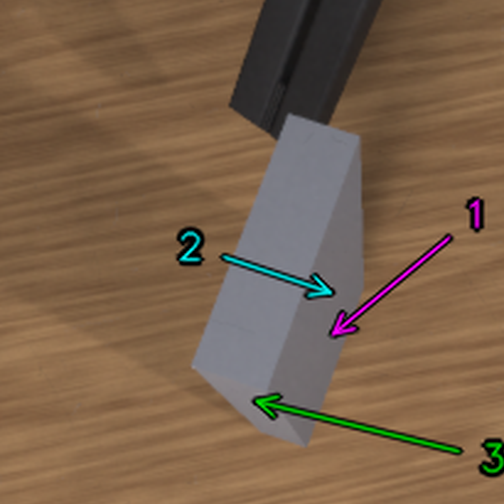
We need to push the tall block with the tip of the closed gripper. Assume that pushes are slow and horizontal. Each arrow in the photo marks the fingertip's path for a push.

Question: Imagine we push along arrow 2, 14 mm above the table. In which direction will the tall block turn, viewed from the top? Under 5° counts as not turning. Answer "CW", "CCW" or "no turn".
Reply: CW
